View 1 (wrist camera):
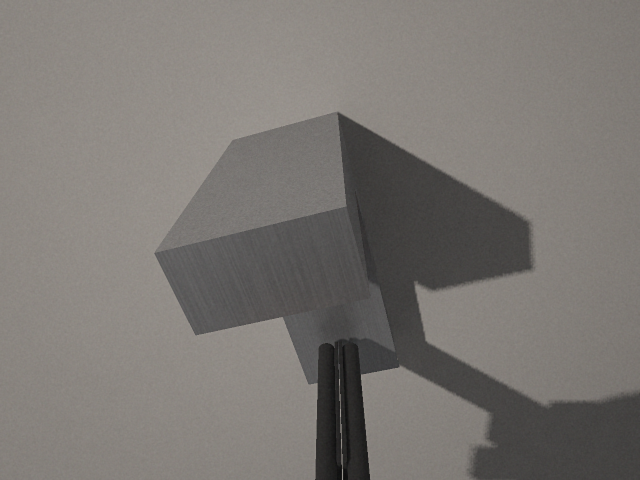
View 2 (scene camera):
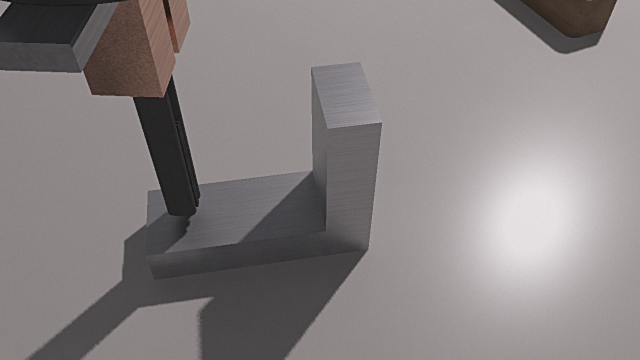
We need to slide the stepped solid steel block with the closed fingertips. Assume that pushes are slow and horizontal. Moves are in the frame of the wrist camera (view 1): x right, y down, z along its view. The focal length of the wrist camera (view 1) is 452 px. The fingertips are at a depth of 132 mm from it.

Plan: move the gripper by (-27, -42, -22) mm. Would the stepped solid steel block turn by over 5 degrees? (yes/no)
yes

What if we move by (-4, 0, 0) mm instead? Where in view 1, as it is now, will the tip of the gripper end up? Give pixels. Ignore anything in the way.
(325, 354)

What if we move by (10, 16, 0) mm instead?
(371, 409)
